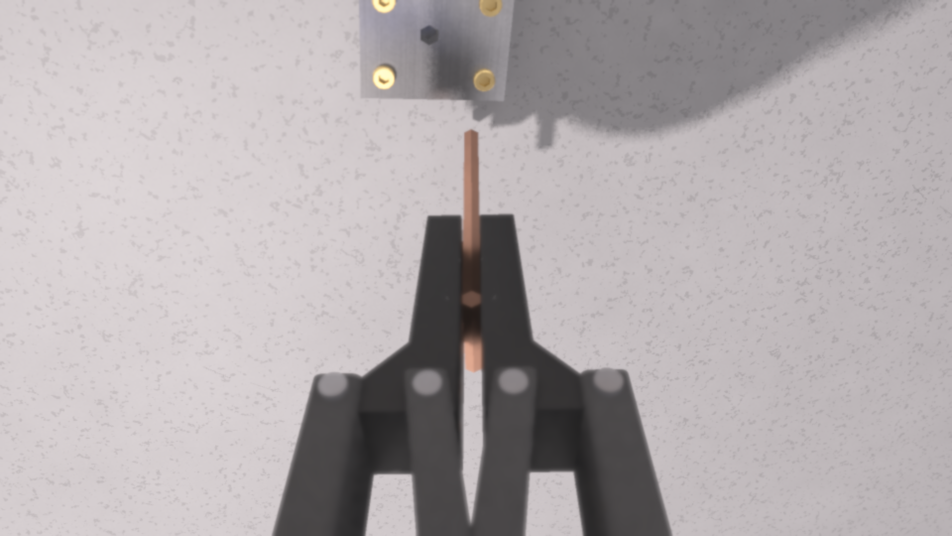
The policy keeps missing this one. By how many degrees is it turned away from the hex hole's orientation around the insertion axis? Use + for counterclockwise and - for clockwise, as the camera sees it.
6.1°
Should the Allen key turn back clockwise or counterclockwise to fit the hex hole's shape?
clockwise
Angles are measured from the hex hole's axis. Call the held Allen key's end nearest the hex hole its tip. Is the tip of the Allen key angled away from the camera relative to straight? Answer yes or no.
no
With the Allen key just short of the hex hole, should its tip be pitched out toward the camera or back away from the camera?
Back away from the camera
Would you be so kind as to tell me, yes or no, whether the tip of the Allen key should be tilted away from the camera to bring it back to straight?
Yes
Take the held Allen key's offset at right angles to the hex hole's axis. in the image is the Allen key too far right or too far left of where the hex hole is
too far right
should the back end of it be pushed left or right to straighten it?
right
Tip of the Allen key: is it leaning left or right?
Right.
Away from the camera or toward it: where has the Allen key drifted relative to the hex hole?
Away from it
